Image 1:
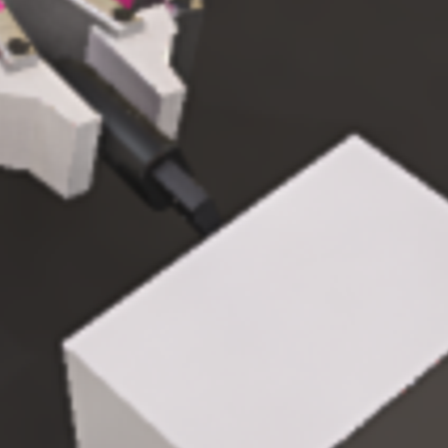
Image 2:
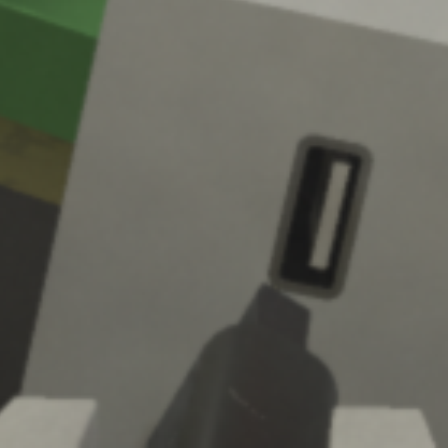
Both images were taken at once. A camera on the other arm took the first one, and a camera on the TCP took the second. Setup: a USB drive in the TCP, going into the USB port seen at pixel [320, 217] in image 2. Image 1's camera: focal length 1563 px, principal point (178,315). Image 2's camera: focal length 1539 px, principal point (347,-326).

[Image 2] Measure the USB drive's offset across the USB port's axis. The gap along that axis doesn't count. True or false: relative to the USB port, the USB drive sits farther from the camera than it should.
True
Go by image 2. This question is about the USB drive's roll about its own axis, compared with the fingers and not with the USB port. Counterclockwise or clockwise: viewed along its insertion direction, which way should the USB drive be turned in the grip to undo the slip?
It should be turned counterclockwise in the grip.
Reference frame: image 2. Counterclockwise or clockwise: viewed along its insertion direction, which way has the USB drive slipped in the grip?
It has slipped clockwise in the grip.
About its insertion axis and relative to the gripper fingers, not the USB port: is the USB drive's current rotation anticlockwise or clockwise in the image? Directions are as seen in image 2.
clockwise
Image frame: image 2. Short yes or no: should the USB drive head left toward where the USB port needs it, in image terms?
No
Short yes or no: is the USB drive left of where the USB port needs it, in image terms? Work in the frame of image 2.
Yes
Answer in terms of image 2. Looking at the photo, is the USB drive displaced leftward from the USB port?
Yes
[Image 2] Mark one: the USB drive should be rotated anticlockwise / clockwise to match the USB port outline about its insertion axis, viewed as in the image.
anticlockwise
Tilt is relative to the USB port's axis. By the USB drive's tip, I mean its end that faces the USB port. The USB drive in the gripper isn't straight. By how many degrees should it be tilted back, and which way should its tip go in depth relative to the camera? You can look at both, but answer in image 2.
2°, tip toward the camera
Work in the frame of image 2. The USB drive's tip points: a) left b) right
b
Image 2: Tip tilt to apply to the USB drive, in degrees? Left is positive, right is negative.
+3°
